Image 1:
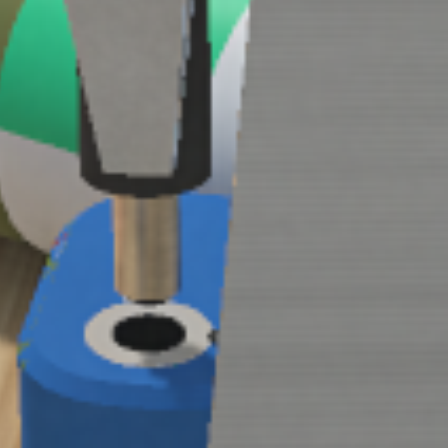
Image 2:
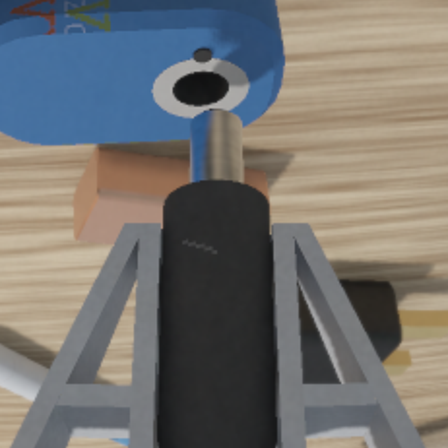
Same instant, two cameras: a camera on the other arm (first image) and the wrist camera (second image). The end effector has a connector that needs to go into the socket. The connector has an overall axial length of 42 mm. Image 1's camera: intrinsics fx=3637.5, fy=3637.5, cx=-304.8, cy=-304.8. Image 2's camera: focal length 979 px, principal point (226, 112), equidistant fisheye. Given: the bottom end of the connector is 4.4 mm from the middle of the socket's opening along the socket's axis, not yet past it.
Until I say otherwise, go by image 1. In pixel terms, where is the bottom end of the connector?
(148, 295)
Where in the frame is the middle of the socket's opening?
(148, 333)
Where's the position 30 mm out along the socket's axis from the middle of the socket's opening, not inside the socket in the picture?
(139, 5)
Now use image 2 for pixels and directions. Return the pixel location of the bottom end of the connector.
(216, 118)
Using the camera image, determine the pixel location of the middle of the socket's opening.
(200, 88)
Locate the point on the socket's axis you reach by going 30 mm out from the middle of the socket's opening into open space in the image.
(226, 343)
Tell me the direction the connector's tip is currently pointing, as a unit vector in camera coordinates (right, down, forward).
[-0.01, -0.81, 0.59]
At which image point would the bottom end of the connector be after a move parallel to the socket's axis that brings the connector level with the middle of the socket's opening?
(212, 86)
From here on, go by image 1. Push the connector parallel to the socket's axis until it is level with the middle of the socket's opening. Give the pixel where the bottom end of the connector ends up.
(149, 341)
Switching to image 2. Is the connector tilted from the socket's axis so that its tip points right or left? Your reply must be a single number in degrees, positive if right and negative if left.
5
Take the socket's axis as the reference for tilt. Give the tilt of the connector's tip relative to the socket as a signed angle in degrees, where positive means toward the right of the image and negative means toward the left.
+5°
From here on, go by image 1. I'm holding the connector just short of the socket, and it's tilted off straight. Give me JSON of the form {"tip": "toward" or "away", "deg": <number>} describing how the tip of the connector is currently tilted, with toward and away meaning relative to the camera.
{"tip": "toward", "deg": 5}
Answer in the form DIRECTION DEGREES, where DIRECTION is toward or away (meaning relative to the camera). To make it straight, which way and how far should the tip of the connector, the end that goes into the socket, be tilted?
away 5
